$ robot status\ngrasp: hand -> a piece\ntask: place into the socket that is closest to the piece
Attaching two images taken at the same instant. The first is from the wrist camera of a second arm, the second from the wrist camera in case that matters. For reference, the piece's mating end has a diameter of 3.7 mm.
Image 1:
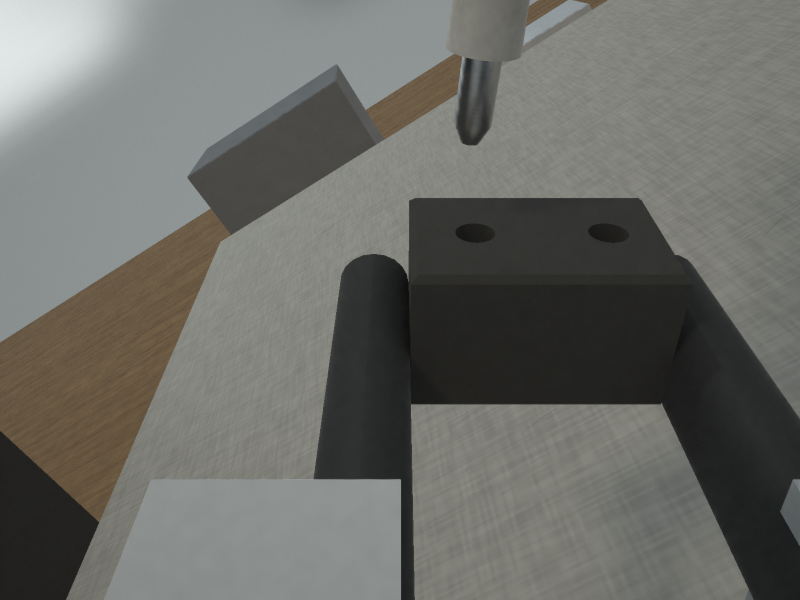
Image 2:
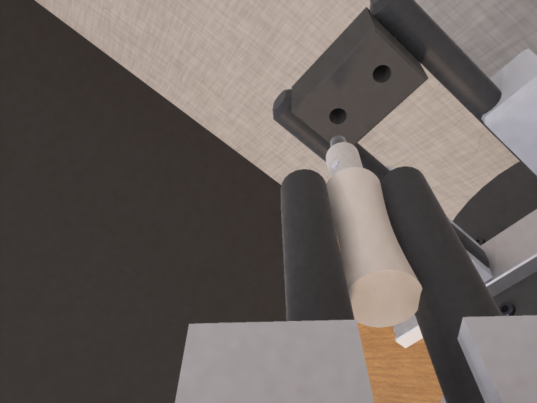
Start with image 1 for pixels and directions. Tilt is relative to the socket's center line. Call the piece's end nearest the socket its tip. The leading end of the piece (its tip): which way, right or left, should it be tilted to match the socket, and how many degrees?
Right, 5°
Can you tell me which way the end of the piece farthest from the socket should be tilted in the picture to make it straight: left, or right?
Left
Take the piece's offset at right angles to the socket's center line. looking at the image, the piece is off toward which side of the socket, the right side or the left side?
the left side
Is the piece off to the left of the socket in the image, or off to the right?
It's off to the left.
